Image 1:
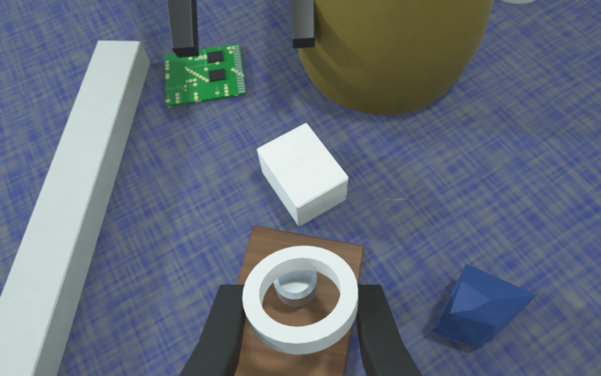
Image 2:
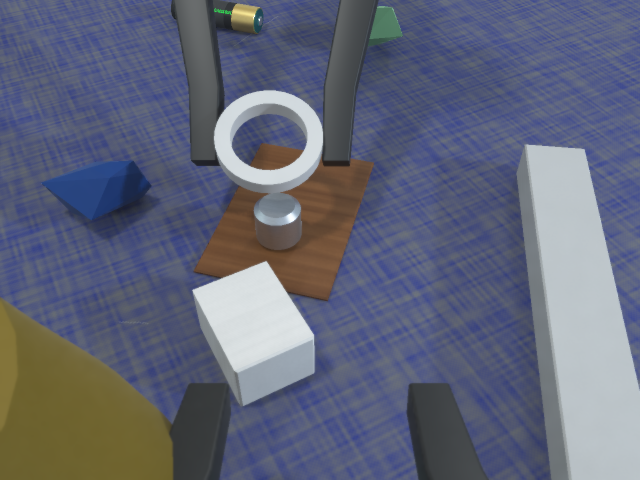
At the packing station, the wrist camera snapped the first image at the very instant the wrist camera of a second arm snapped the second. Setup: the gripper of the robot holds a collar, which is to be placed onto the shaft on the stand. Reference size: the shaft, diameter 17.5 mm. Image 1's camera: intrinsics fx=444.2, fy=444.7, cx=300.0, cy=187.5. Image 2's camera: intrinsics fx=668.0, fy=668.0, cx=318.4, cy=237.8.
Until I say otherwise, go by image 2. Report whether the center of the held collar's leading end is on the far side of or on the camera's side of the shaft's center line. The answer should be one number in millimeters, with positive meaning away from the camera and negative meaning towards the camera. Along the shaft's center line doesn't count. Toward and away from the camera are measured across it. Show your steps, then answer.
Image 2: leading end at (269, 146), shaft at (277, 205)
Image 1: leading end at (301, 302), shaft at (294, 275)
Let g be the gap along the axis, d the offset away from image 2's camera, and s the offset to the right in image 2
s ≈ -1.2 mm
In image 2 it looks 21.7 mm out along the axis: 0.72 g + 0.69 d = 21.7
In image 1 it looks -9.2 mm out along the axis: 0.29 g - 0.96 d + 0.03 s = -9.2
Solving: g = 16.3 mm, d = 14.5 mm
=> 14.5

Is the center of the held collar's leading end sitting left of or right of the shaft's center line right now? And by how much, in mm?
1.2 mm left

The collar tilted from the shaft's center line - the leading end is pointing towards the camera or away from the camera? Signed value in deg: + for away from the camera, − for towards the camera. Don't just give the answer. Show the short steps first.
If it were straight, the collar would be seen about 51° from end-on
It's seen about 31° from end-on
Its upper end leans 51 - 31 = 20° towards the camera, so its leading end points away from the camera
=> 20

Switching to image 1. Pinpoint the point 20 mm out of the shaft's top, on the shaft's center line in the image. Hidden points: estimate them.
(291, 259)

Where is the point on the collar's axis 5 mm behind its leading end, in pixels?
(300, 293)

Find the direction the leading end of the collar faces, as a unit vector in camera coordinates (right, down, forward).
[0.10, 0.74, 0.66]

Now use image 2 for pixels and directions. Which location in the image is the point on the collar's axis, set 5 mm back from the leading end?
(269, 139)

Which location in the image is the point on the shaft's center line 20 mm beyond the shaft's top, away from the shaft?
(274, 163)

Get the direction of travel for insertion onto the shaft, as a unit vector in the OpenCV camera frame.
[0.00, 0.69, 0.73]

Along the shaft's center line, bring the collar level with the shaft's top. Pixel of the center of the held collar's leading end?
(271, 179)

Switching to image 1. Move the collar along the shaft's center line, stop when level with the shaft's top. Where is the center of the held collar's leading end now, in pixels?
(303, 312)

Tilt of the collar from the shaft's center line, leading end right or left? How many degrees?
3 deg right

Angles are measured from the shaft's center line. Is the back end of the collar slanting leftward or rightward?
It slants leftward.

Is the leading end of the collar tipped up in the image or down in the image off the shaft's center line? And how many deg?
21 deg down

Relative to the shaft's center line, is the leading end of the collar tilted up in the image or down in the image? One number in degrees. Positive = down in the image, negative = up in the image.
21

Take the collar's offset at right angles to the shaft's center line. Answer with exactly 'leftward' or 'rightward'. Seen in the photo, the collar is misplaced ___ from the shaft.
rightward
